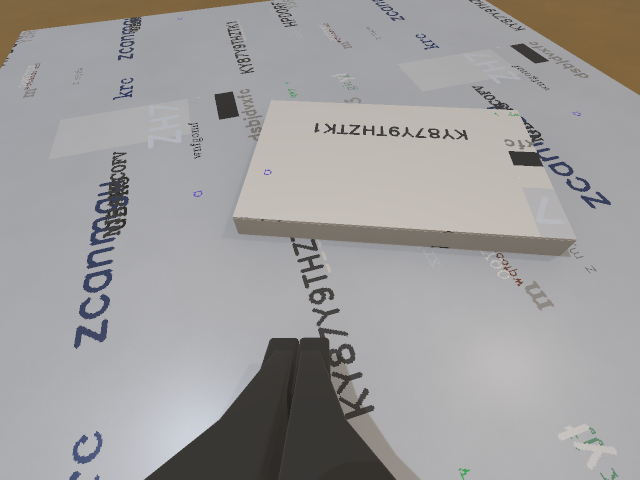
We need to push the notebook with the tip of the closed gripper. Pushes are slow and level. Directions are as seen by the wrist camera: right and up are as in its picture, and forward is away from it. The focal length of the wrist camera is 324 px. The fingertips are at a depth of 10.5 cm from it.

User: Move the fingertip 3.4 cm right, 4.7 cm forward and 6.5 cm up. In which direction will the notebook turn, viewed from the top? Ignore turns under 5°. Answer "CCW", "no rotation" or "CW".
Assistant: no rotation

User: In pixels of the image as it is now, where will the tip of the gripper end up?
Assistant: (377, 187)

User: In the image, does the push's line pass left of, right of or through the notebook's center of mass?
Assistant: Through it

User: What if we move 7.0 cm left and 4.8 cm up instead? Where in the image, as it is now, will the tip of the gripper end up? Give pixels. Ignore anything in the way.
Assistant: (84, 218)

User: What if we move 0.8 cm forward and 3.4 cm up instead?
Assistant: (301, 259)
